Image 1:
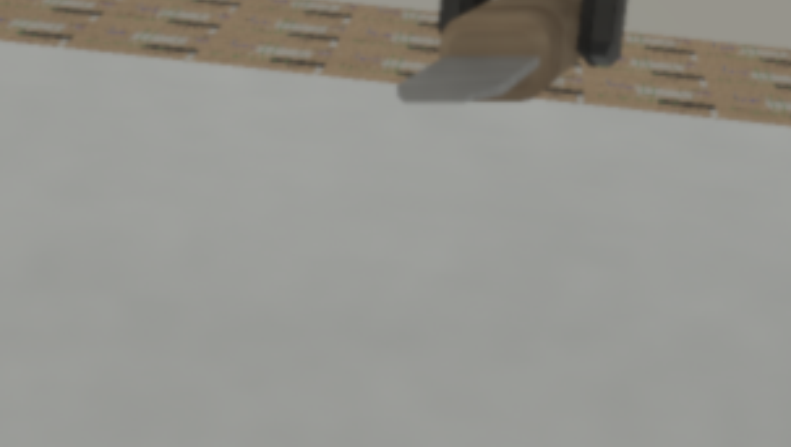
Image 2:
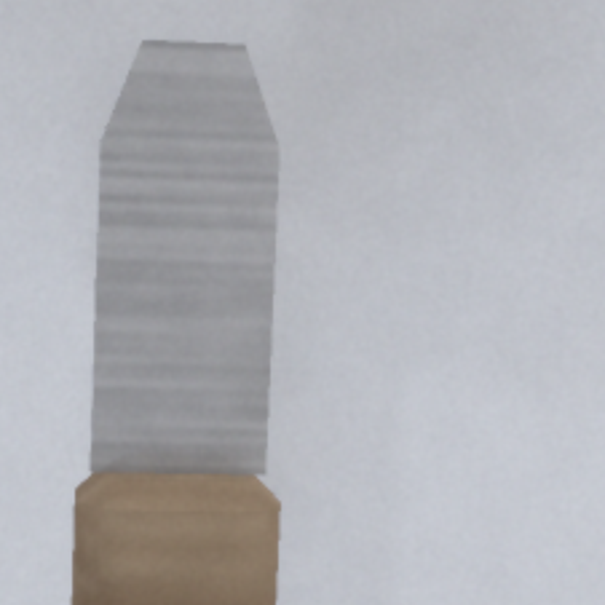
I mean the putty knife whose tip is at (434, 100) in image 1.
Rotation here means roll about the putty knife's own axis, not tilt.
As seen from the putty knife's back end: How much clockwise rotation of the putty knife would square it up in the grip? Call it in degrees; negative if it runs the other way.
-6
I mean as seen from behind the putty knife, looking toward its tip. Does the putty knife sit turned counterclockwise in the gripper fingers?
no
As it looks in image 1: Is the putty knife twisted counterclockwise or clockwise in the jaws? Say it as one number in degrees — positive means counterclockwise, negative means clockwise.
6
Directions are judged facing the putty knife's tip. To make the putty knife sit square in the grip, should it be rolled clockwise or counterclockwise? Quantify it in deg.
clockwise, 6°
